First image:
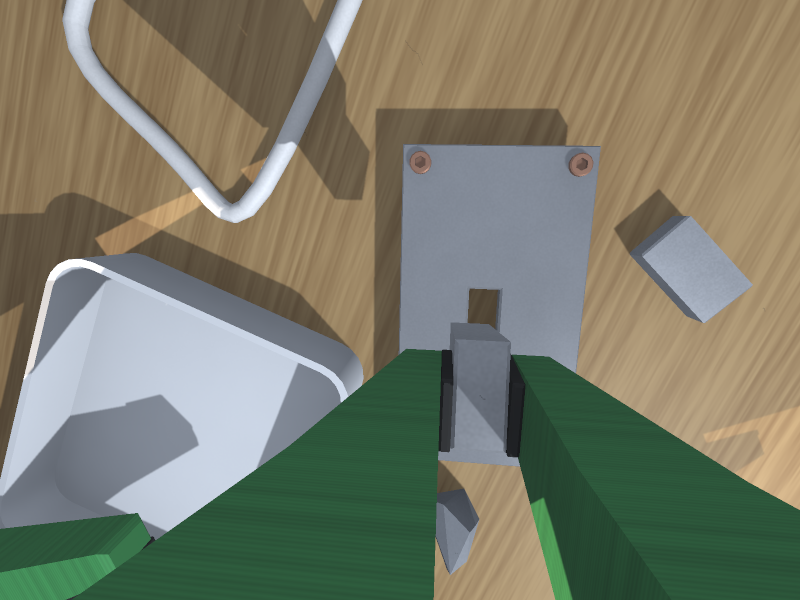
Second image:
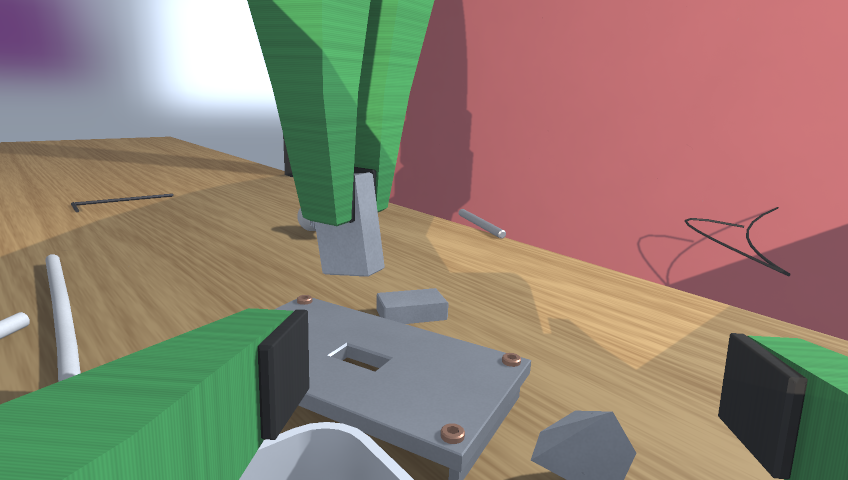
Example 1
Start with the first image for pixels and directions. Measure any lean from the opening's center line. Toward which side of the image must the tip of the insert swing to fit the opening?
Right
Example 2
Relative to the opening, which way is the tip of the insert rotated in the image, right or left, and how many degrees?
Left, 3 degrees
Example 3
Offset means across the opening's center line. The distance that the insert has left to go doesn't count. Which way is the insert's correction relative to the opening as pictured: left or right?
Right
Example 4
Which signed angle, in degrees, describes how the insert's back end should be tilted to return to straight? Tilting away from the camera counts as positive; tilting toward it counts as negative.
+9°
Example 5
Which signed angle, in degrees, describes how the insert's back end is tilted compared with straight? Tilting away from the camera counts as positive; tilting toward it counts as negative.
-9°
